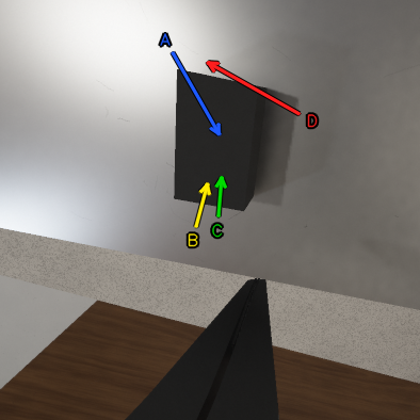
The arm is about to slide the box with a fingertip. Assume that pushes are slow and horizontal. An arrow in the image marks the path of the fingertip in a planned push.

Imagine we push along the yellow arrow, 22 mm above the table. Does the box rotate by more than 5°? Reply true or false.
false
